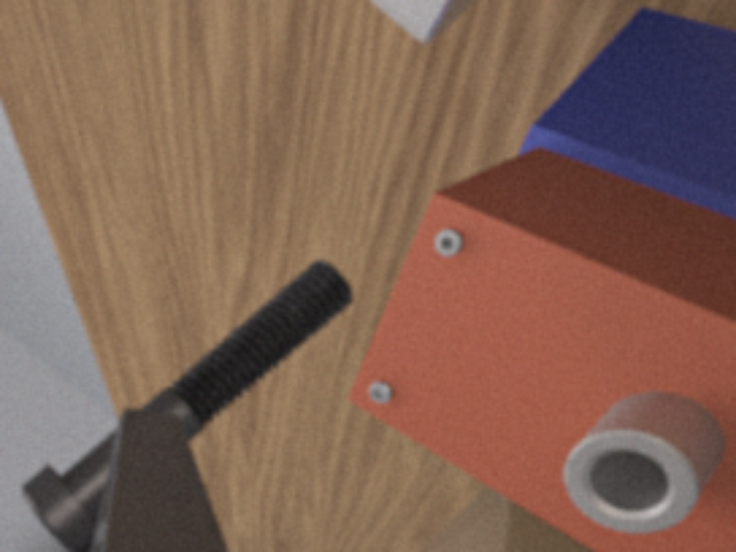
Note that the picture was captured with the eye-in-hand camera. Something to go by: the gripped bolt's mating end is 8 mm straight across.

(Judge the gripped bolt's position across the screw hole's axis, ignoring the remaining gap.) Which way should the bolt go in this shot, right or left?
It should go right.

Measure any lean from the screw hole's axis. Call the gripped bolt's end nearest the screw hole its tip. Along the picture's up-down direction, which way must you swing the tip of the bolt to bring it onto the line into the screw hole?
Downward

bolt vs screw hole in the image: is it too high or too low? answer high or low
high

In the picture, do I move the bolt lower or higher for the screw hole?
Move it lower in the picture.

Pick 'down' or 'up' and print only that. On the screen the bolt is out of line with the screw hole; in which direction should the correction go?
down

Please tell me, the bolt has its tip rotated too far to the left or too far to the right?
Too far to the right.

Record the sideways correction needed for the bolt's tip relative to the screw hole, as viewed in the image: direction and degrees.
Left, 14°

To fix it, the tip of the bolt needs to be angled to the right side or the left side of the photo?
It needs to be angled to the left side.
